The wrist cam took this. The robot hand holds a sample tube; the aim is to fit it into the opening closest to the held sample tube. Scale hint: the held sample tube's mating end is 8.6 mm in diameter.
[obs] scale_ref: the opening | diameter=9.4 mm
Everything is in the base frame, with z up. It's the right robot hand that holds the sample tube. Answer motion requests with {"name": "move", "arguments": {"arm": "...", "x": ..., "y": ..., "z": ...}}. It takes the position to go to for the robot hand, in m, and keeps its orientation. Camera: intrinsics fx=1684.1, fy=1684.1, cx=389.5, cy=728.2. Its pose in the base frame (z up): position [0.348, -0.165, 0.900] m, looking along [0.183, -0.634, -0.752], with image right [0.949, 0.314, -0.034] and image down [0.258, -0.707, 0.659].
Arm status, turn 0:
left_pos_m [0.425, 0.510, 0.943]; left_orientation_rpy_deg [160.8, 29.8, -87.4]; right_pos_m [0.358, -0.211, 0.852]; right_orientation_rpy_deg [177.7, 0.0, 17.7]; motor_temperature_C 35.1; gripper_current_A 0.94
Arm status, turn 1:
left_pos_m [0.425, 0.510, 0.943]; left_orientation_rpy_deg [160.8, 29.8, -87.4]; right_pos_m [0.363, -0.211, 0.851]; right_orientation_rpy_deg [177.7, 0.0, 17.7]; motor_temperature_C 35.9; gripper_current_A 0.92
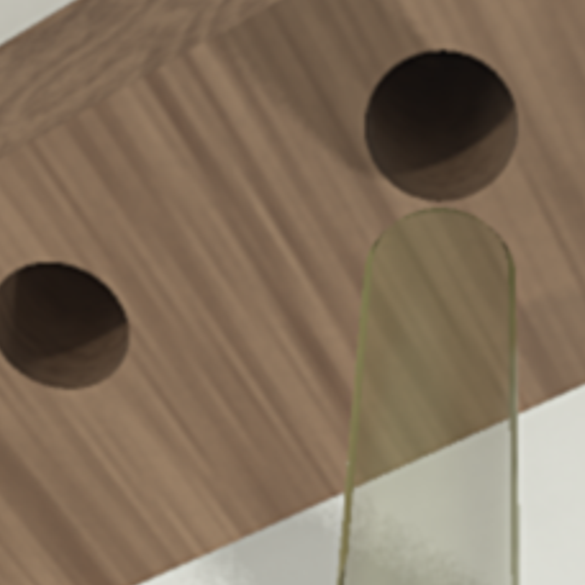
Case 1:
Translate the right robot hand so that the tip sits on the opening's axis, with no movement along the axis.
{"name": "move", "arguments": {"arm": "right", "x": 0.362, "y": -0.207, "z": 0.851}}
